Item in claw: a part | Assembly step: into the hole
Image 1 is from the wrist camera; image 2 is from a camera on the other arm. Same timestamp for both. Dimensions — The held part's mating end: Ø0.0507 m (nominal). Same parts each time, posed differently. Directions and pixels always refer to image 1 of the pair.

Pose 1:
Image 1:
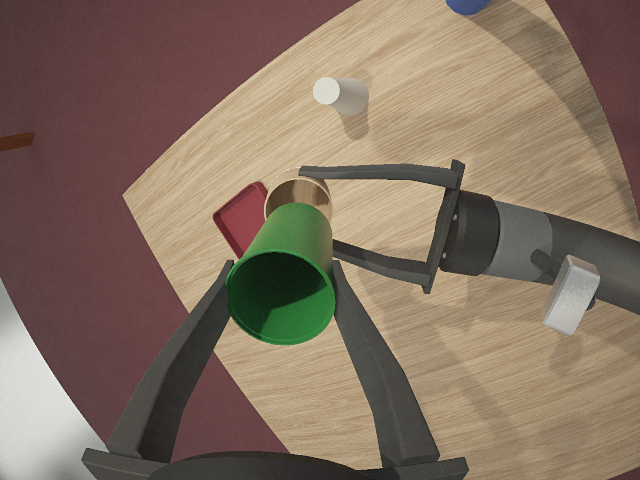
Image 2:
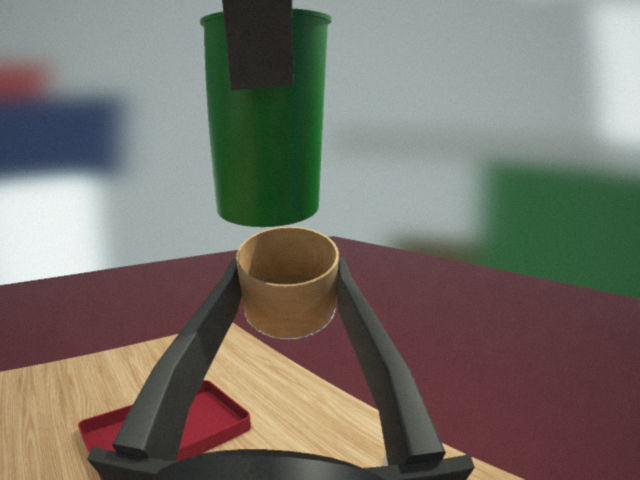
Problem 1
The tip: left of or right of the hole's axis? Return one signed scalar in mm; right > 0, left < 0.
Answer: -0.2
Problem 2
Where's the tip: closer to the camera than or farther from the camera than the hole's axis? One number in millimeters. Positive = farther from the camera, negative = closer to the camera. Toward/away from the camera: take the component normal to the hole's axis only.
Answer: 8.8
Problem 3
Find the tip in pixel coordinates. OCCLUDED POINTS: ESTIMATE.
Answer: (297, 236)

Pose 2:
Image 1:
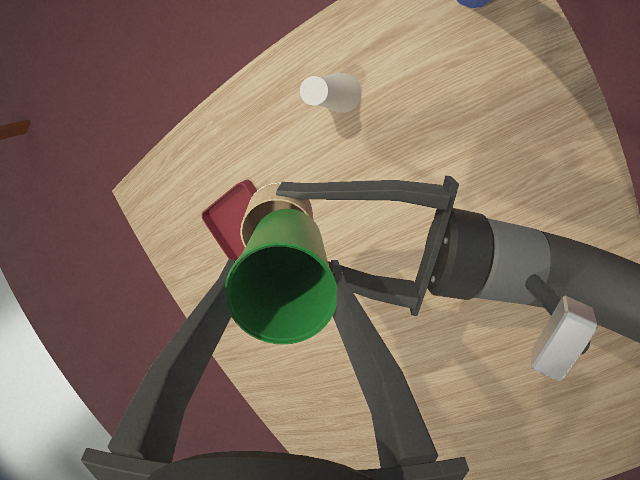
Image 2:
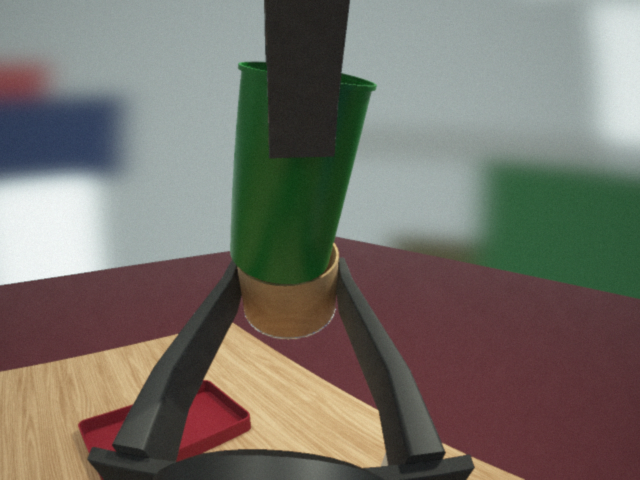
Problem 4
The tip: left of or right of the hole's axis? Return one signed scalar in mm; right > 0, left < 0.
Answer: 8.3
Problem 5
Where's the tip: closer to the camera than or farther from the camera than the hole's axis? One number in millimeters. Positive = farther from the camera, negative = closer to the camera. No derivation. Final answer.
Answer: 3.2
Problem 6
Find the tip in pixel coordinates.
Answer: (287, 242)

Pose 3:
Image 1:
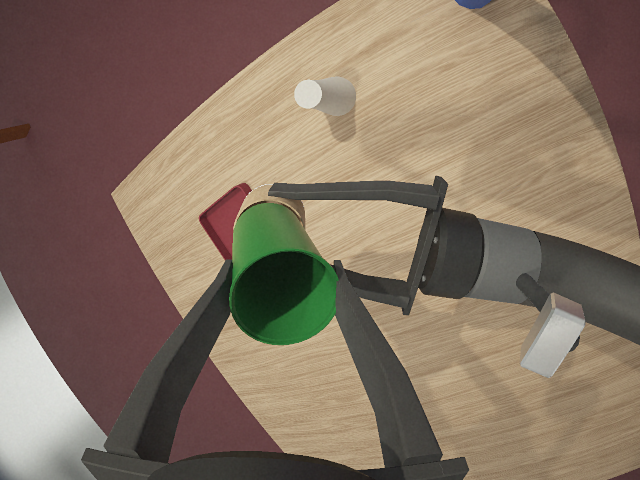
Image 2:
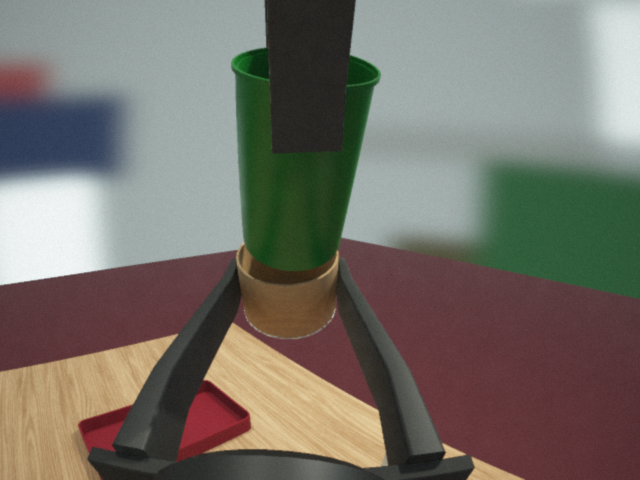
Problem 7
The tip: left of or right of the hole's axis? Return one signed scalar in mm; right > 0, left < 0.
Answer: -0.6
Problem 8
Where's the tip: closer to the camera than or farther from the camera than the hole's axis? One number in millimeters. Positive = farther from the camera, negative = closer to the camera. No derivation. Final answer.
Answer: -2.7
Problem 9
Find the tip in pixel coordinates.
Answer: (267, 236)

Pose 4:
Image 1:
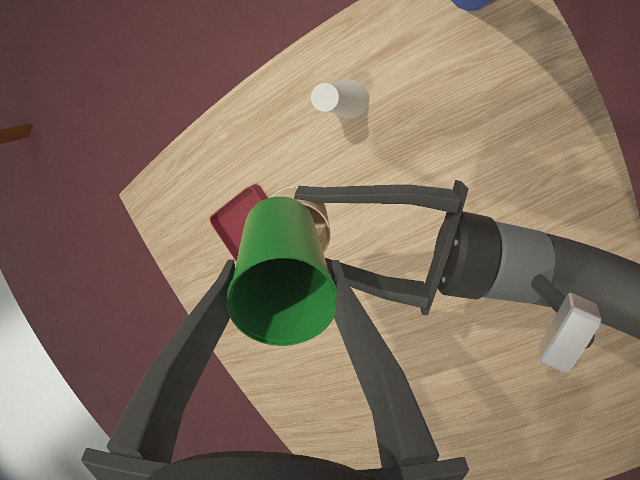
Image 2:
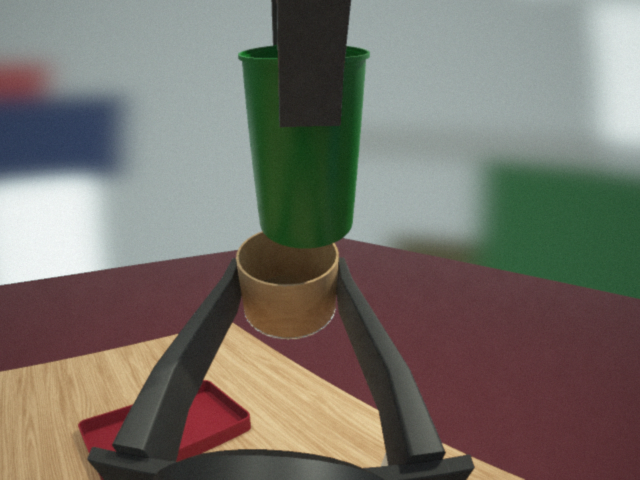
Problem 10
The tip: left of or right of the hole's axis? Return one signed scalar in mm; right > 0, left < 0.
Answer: -11.7
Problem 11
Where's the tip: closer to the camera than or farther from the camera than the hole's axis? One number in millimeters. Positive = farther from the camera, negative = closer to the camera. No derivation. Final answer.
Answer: -10.5
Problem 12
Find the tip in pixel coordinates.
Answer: (279, 229)
